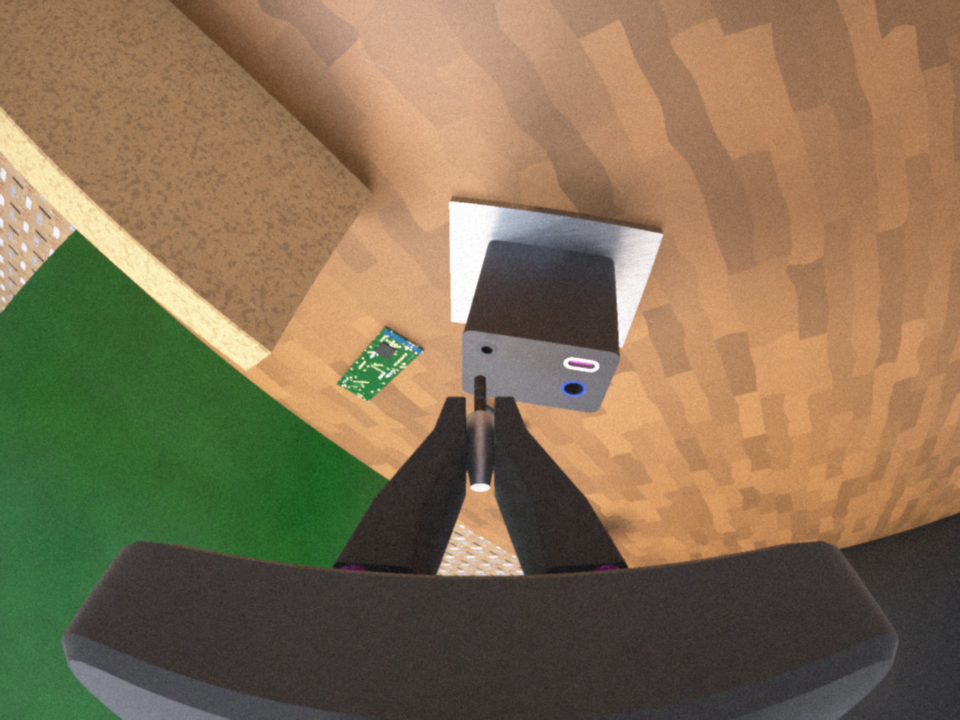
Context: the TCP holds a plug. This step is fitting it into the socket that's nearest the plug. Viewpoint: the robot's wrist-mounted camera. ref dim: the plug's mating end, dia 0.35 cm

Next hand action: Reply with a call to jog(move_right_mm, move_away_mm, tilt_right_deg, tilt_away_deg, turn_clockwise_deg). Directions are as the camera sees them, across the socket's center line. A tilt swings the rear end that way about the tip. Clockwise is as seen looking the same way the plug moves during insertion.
jog(0.2, 1.1, -10, 1, 0)
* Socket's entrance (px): (486, 350)
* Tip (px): (480, 377)
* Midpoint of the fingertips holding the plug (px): (480, 432)
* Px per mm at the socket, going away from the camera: 2.1
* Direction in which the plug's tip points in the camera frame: [0.00, -0.77, 0.64]
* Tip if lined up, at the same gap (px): (480, 379)
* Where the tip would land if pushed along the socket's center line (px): (486, 347)
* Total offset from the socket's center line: 1.1 mm
